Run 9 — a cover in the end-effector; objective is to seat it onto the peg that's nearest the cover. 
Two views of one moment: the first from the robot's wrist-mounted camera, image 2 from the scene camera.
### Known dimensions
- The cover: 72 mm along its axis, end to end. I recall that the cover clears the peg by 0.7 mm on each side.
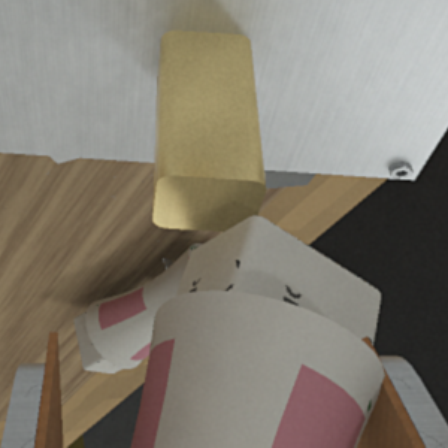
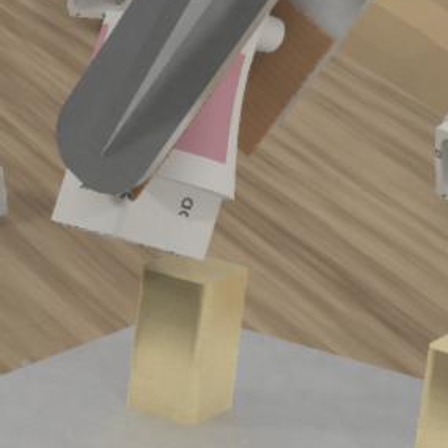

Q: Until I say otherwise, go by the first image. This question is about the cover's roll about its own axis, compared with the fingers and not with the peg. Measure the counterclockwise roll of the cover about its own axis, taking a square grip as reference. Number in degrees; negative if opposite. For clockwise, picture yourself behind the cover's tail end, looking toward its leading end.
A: -24

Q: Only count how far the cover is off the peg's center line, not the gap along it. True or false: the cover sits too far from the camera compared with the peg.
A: True

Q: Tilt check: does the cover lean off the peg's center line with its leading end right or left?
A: right

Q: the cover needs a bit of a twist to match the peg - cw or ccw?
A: ccw

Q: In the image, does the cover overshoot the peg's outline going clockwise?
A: Yes.
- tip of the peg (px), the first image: [207, 205]
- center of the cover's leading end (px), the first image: [279, 270]
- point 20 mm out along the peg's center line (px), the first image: [211, 332]
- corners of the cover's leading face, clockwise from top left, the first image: [189, 251], [256, 211], [386, 293], [299, 320]
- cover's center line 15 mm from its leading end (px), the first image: [255, 359]
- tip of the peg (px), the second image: [195, 267]
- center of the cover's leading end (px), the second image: [127, 241]
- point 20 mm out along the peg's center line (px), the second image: [206, 176]
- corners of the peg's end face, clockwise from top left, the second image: [136, 266], [184, 250], [253, 269], [207, 285]
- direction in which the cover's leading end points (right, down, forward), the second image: [-0.25, 0.96, -0.16]
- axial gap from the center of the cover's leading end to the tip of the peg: 6.2 mm
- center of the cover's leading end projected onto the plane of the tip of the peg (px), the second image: [124, 270]
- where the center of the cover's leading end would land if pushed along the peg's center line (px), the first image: [275, 235]

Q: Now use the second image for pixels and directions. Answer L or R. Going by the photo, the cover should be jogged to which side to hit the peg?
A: R

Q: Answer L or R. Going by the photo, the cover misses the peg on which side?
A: L
